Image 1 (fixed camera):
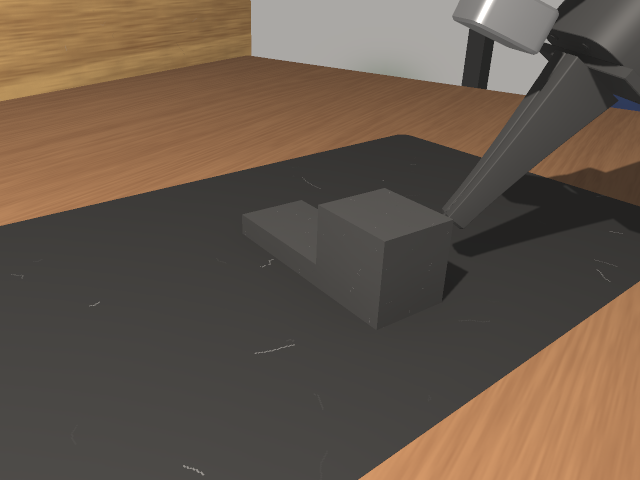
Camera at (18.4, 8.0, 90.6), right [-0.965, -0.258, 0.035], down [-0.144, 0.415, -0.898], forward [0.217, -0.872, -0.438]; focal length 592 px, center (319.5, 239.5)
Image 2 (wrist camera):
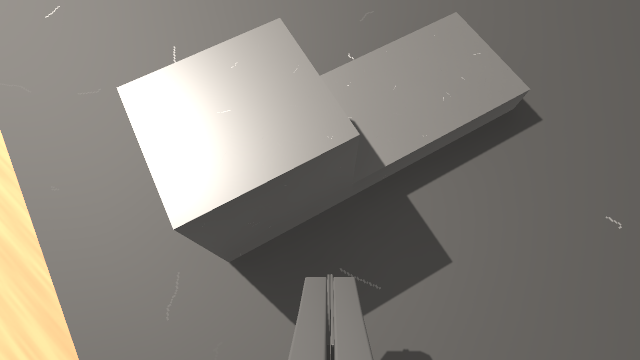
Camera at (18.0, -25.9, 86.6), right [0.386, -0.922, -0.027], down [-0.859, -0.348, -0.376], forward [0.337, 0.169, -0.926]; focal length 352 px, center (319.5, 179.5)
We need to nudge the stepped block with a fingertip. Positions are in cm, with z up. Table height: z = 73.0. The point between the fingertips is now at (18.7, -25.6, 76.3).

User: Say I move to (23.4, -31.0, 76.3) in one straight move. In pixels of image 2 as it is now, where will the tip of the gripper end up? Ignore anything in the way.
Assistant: (556, 213)

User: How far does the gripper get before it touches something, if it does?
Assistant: All the way

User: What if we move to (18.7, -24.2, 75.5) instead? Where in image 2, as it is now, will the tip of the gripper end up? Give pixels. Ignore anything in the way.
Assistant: (285, 277)

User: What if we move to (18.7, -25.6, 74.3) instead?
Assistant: (330, 299)
